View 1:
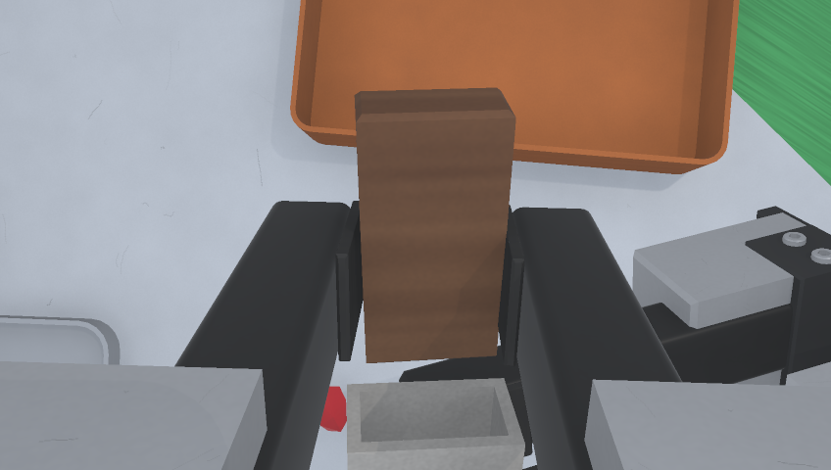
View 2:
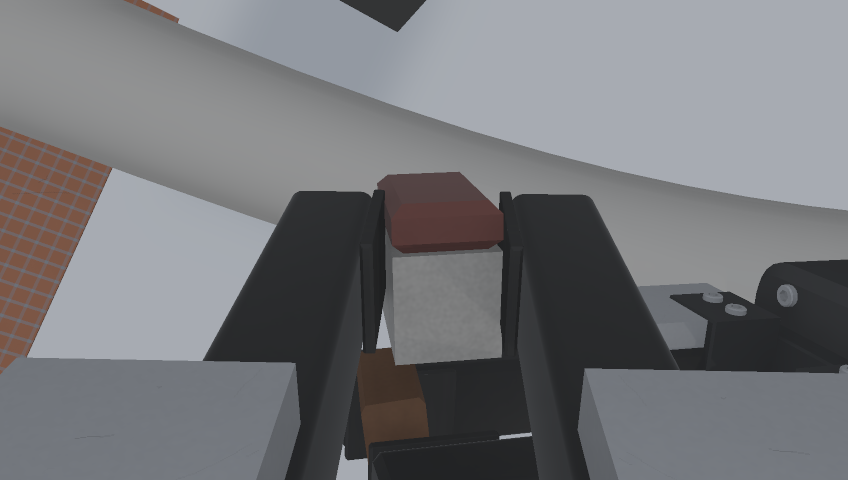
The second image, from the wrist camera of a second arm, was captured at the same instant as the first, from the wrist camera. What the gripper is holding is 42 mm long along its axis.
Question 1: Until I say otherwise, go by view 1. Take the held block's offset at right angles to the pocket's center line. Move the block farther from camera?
No

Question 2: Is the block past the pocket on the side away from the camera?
Yes

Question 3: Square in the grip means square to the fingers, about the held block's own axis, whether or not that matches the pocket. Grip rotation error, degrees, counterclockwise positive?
+7°

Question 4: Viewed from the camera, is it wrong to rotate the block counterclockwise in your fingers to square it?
Yes

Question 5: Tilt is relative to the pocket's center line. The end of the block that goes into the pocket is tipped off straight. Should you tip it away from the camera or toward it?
toward

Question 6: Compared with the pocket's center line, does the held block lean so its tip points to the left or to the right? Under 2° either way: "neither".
neither

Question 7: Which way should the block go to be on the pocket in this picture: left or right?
right
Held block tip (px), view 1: [428, 342]
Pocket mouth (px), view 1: [431, 412]
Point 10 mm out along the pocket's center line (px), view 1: [433, 361]
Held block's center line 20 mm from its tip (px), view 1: [430, 239]
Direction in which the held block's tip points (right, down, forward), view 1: [0.00, 0.85, 0.52]
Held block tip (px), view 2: [387, 373]
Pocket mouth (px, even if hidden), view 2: [435, 327]
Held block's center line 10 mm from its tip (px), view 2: [393, 424]
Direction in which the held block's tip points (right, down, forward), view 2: [-0.10, -0.95, -0.31]
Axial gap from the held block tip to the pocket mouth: 7.6 mm
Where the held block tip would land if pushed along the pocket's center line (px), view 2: [385, 331]
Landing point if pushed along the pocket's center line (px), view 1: [427, 379]
